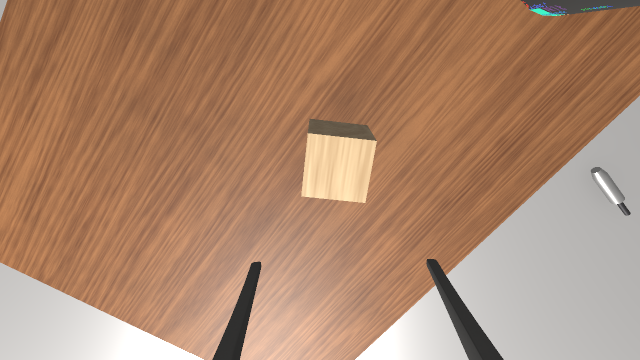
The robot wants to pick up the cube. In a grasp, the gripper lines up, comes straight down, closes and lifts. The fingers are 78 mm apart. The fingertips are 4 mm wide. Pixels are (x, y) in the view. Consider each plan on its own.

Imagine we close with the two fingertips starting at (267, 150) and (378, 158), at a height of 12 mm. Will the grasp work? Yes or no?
Yes

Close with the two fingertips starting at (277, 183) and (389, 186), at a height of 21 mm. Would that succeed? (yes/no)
yes

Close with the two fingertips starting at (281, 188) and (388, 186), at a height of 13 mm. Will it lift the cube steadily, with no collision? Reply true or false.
false

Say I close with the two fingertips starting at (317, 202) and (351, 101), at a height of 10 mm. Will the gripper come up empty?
No

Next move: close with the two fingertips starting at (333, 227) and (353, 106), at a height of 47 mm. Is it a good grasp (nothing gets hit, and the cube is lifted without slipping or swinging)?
No.

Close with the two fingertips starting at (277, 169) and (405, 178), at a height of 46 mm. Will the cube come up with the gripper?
No
